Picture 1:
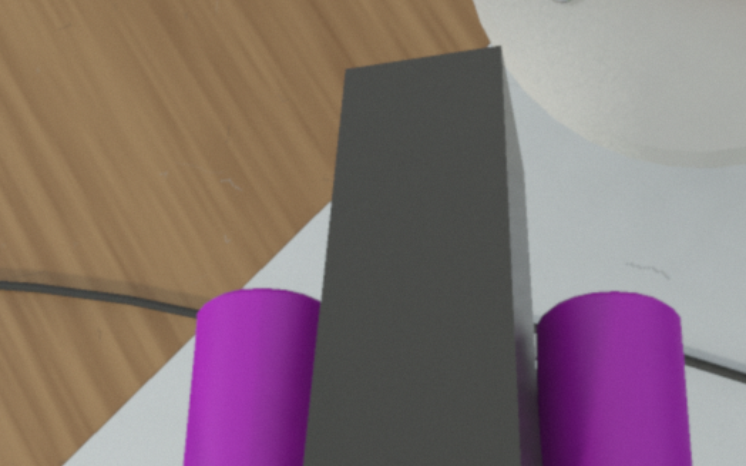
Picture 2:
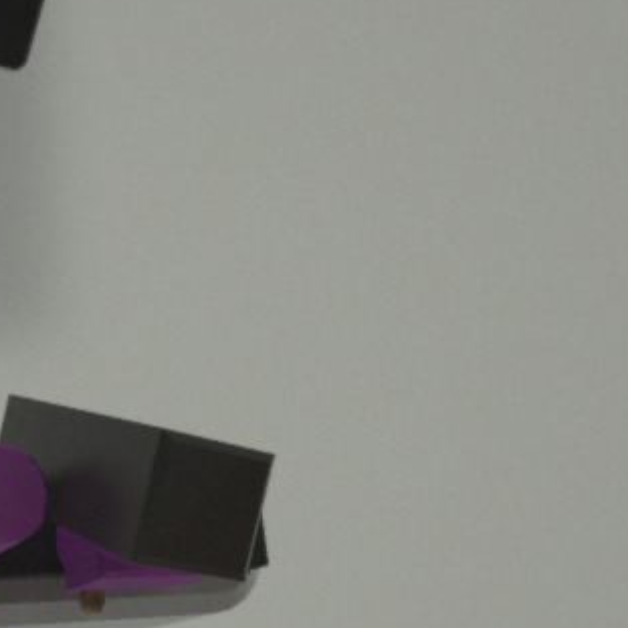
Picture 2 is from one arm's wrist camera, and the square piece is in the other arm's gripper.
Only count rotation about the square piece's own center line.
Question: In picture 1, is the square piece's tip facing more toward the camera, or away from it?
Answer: away

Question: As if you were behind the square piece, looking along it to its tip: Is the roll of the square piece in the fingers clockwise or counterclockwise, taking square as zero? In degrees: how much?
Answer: counterclockwise, 11°
